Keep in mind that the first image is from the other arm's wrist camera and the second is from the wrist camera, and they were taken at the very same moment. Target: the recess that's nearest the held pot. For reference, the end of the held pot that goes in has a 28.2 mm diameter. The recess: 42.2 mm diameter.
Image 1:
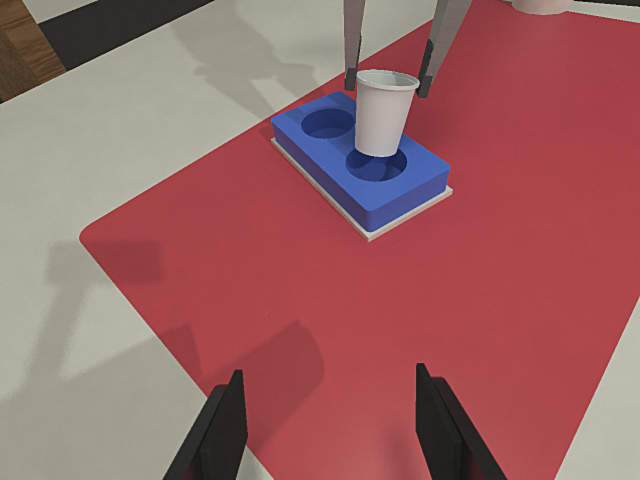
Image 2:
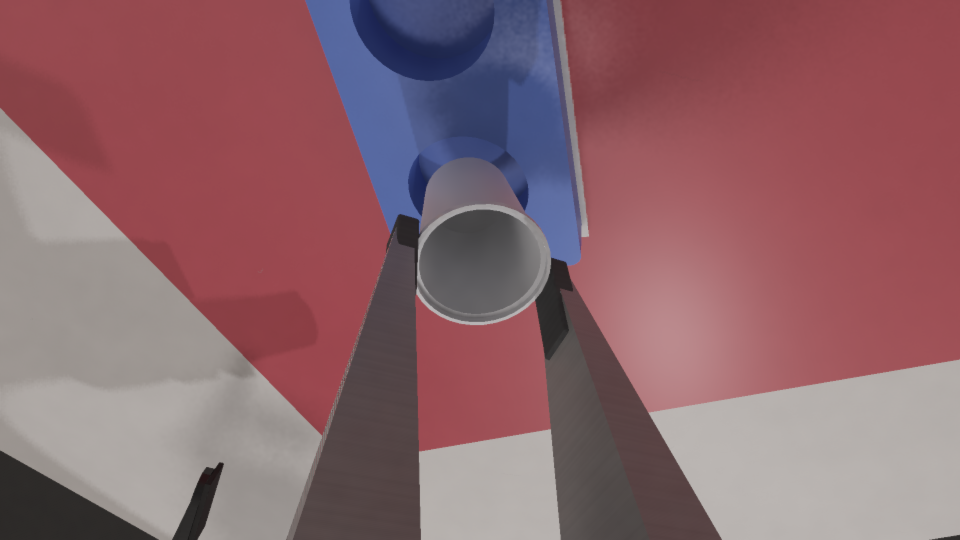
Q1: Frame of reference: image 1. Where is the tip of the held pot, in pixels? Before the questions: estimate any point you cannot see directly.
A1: [375, 147]
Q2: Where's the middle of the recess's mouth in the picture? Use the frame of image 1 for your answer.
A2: [375, 161]
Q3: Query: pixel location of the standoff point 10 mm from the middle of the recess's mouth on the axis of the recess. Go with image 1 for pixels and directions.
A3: [376, 149]
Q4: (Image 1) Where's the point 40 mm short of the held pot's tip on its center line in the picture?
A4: [386, 85]
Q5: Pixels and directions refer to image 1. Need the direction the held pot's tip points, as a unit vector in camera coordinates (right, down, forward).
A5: [-0.08, 0.80, 0.59]
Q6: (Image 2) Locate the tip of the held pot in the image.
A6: [467, 197]
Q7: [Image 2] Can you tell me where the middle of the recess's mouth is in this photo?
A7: [467, 191]
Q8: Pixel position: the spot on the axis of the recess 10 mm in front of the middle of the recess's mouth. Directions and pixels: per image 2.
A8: [463, 207]
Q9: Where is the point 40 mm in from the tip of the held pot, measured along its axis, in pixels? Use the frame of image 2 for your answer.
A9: [479, 259]
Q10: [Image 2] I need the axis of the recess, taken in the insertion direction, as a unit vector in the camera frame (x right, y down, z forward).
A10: [0.14, -0.64, 0.75]
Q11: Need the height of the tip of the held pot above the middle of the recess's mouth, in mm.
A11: 8.5 mm
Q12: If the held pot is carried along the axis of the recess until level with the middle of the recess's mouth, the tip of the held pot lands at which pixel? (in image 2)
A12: [471, 183]
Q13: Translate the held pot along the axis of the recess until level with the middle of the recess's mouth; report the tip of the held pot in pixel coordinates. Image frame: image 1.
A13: [375, 158]
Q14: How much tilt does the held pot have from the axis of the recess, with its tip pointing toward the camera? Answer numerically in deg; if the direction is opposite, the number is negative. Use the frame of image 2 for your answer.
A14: -11
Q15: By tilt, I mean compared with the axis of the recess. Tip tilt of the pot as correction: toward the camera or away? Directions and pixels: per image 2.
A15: As correction, the tip should be tilted 11° toward the camera.
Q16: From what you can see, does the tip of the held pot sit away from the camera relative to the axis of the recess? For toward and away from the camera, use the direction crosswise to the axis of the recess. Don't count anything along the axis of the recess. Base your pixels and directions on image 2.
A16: no
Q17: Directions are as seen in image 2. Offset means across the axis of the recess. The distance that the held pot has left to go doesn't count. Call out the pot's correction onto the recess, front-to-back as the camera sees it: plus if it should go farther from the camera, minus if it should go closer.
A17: +3.5 mm
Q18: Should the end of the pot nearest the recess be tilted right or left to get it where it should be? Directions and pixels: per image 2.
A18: right
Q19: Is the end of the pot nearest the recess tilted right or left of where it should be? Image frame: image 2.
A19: left
